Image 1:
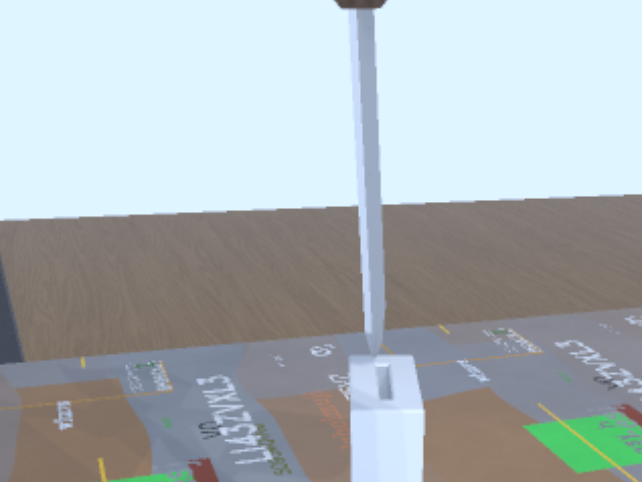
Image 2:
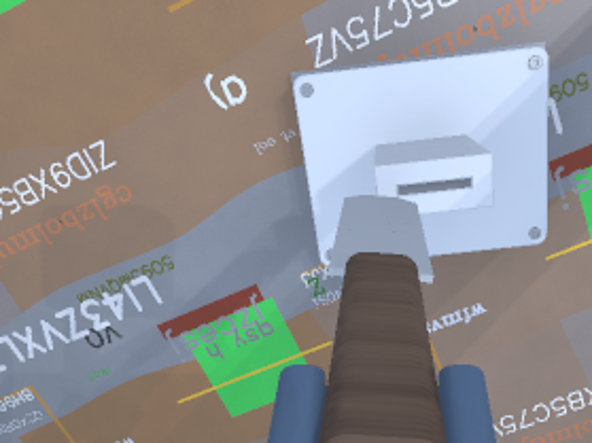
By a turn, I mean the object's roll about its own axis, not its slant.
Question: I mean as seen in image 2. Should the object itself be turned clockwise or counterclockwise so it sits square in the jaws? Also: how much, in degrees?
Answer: Counterclockwise, 4.5 deg
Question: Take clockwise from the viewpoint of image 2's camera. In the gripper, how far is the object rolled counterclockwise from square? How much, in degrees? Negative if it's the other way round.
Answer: -4.5
